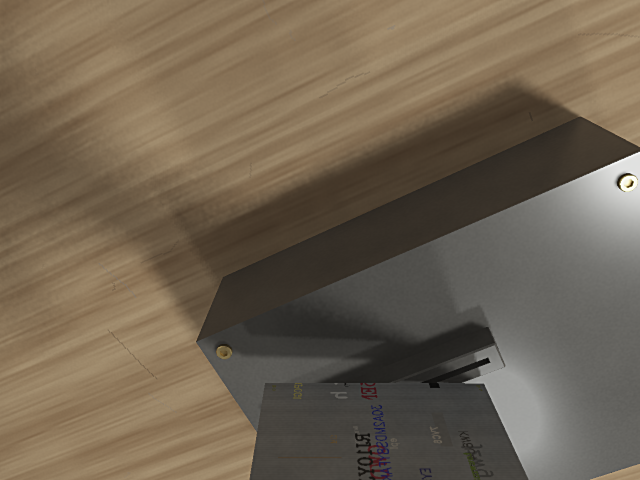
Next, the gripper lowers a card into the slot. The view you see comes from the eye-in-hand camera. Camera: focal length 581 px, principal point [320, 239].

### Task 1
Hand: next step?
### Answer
Swing the card's back end 2.3 degrees left and 3.4 degrees away from the camera, pivoting on its tip. Twist it 26.6 degrees counterclockwise, as seen from its back end. Move the card 0.3 cm right and 0.6 cm away from the camera. Then slide it straight in.
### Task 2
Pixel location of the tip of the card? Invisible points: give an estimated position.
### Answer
[374, 384]
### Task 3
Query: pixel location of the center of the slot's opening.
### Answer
[385, 398]
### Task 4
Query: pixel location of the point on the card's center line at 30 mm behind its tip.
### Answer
[387, 469]
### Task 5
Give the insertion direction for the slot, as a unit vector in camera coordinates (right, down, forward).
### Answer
[0.03, -0.39, 0.92]
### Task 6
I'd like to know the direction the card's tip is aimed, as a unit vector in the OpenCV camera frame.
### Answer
[0.00, -0.33, 0.94]
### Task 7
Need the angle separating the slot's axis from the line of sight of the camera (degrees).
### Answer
38.6 degrees
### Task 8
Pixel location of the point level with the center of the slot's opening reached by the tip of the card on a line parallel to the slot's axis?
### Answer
[374, 381]
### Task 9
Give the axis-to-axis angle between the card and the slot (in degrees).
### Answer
4.1 degrees
